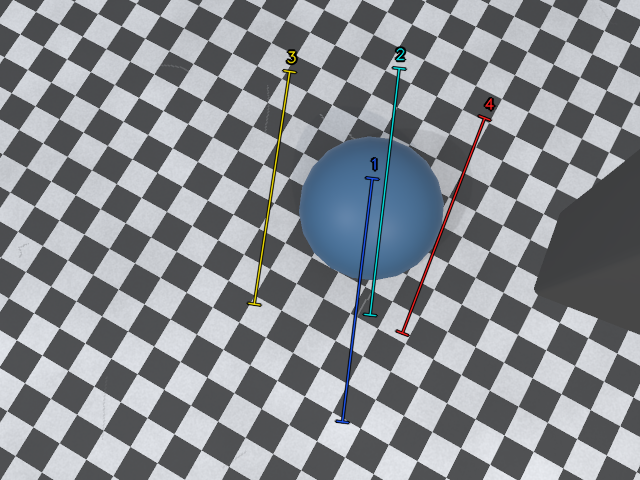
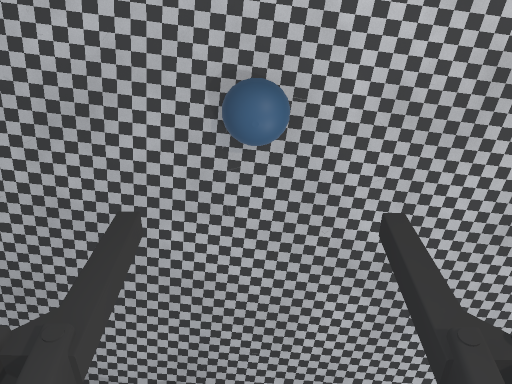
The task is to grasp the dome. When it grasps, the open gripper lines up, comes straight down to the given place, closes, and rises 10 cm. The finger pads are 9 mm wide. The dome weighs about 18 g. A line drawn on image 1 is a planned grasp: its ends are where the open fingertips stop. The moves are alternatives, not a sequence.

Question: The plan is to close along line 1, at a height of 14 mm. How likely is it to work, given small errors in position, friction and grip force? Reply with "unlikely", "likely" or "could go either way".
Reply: unlikely

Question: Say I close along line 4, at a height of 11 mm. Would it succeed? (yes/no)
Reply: no
